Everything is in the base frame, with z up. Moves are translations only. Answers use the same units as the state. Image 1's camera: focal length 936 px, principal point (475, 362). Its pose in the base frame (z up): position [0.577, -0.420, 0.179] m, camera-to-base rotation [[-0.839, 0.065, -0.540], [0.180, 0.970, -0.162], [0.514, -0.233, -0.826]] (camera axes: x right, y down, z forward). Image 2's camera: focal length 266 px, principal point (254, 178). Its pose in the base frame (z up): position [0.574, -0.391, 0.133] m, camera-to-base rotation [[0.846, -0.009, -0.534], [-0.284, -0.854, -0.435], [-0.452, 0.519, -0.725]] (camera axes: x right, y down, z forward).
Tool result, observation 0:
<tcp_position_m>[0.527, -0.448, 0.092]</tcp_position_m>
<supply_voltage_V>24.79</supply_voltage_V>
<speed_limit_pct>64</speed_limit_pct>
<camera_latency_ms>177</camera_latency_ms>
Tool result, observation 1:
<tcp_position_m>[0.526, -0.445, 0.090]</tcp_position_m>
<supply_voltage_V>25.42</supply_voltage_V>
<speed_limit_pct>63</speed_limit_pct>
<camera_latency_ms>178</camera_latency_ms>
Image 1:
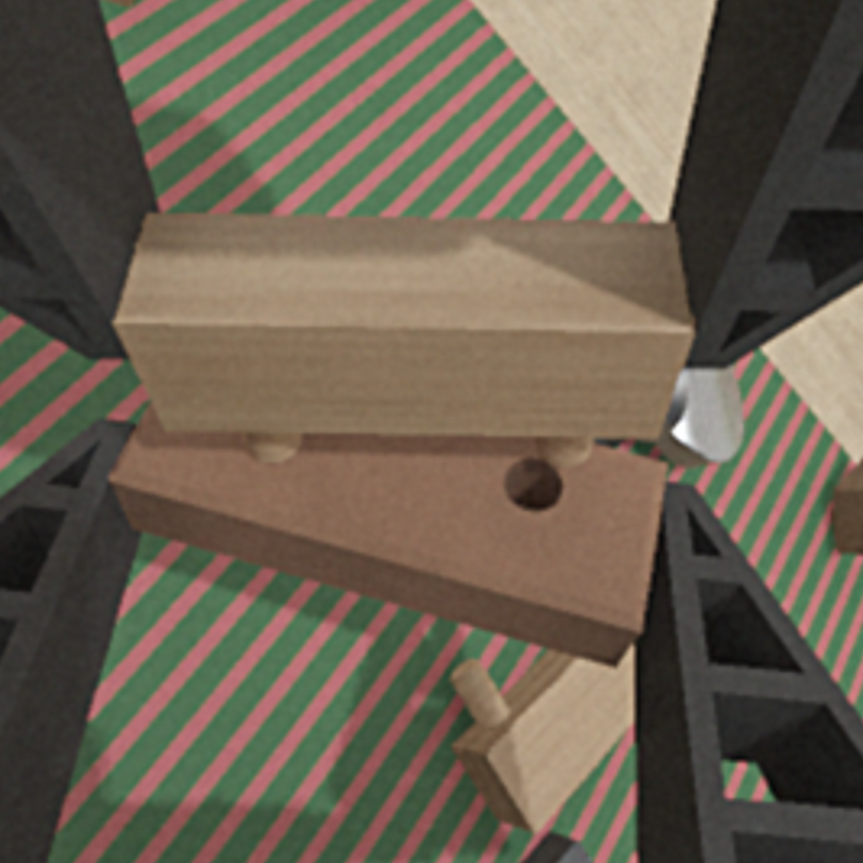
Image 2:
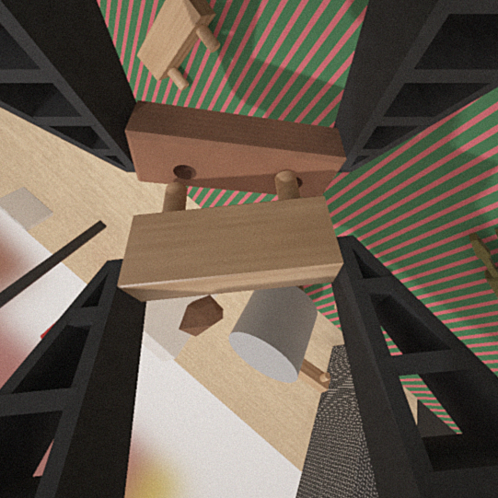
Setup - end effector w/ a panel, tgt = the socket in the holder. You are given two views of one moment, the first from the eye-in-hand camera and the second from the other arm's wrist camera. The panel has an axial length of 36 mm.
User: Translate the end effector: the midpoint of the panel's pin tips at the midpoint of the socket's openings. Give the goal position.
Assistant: [0.528, -0.445, 0.087]
